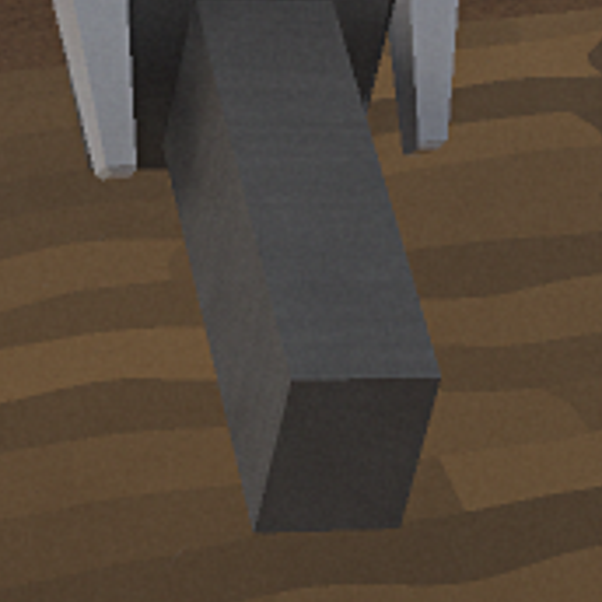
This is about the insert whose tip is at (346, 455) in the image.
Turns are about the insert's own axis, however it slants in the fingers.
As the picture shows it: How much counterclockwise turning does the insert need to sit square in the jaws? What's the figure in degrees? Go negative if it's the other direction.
6

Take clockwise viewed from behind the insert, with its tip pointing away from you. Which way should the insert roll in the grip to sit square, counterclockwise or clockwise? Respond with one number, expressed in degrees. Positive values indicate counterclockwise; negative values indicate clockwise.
-6

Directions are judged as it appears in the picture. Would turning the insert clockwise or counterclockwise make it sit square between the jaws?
counterclockwise
